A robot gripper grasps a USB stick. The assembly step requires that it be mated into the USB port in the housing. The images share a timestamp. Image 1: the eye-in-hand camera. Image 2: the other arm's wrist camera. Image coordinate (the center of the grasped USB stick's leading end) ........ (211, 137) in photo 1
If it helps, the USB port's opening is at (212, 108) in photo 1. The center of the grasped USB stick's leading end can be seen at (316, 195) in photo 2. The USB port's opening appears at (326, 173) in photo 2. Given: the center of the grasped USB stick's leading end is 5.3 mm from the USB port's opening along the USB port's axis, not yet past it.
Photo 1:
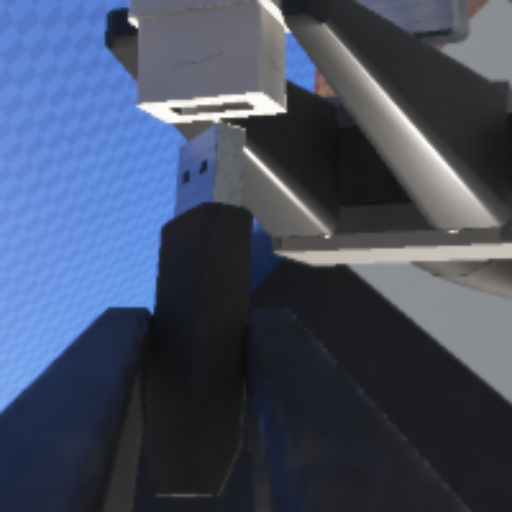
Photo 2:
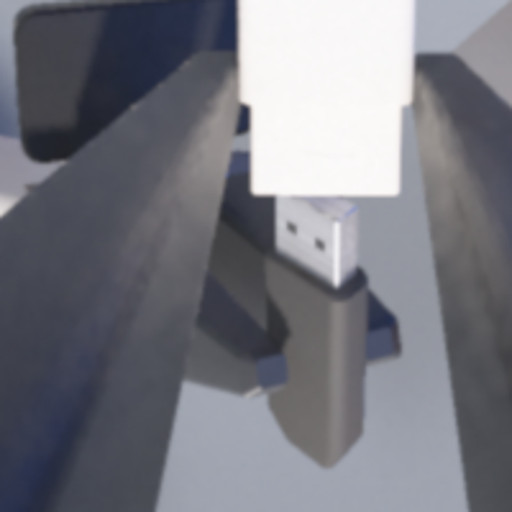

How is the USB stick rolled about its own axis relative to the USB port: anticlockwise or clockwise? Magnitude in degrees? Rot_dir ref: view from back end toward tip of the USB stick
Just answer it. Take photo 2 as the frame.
anticlockwise, 40°

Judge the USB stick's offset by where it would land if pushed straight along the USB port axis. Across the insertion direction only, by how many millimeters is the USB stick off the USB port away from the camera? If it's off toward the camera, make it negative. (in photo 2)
+3.9 mm

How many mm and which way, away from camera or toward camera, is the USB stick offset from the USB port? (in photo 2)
3.9 mm away from the camera.

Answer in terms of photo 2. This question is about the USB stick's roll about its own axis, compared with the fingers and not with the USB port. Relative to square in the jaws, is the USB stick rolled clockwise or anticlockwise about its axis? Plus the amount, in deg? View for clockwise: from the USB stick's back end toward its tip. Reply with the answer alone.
clockwise, 28°

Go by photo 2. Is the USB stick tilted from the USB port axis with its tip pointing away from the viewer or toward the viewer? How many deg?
toward, 10°

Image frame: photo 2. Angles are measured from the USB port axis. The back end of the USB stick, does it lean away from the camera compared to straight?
Yes
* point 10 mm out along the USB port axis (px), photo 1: (212, 175)
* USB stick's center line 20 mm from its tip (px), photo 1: (202, 275)
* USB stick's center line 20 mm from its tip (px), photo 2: (315, 305)
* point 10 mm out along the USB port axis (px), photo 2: (326, 240)
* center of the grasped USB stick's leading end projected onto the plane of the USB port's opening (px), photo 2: (316, 160)
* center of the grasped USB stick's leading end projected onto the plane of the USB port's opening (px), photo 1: (211, 101)
